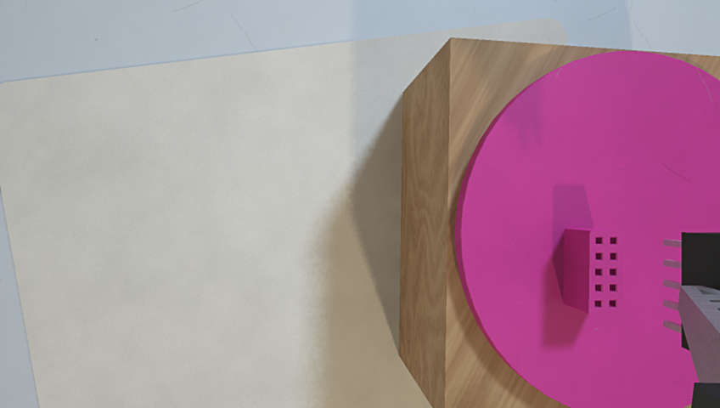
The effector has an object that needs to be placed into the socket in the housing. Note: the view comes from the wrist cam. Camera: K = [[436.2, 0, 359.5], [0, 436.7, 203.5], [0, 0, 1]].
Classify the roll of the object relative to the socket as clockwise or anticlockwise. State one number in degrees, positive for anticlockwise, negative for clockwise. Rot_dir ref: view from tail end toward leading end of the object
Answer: 0

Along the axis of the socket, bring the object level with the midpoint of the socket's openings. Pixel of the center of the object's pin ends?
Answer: x=596, y=266

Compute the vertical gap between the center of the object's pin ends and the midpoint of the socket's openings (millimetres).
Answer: 30

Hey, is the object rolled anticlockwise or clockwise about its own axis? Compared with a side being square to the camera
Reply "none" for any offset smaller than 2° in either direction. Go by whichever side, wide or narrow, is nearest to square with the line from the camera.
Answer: Anticlockwise

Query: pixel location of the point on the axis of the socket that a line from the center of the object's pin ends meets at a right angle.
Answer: x=688, y=290

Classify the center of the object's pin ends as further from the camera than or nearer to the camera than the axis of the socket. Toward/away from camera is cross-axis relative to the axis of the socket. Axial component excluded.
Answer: Nearer

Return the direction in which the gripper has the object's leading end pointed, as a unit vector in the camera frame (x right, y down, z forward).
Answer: [0.01, 0.01, 1.00]

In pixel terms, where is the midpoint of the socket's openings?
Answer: x=606, y=272

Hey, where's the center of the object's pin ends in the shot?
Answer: x=676, y=282

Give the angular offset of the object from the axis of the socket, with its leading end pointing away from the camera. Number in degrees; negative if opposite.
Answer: +8

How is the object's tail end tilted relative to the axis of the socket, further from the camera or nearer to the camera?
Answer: Nearer

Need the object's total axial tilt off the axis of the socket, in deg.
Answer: 8
